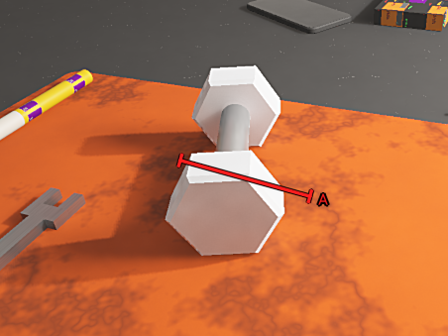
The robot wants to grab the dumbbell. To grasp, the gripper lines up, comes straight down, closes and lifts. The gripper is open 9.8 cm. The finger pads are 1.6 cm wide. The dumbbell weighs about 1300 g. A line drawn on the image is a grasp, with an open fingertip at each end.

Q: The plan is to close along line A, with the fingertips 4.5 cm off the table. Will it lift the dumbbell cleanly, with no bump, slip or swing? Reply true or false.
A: false
